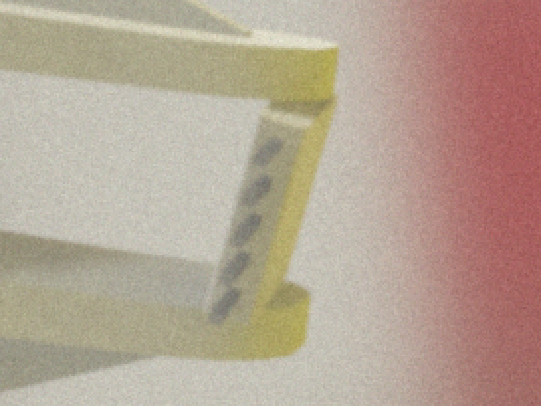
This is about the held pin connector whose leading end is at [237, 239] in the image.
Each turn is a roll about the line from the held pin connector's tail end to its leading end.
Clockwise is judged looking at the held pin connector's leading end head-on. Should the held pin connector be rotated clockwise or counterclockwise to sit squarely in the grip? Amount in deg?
counterclockwise, 10 degrees
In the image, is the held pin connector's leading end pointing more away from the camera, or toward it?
toward
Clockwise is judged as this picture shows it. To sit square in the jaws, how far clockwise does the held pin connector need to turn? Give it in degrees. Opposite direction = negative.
-10
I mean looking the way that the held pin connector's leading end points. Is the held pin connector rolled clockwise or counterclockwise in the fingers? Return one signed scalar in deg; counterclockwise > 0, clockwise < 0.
+10
